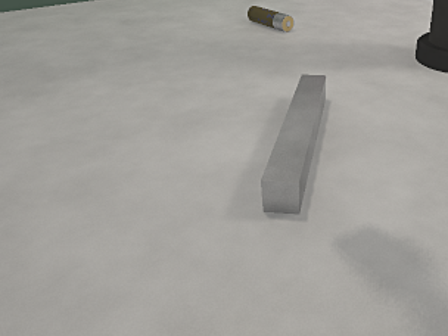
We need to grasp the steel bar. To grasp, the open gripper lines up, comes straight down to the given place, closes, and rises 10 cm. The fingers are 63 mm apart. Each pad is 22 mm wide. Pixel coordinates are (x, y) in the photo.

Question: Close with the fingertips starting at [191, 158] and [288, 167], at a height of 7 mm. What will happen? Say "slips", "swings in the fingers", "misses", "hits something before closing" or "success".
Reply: hits something before closing
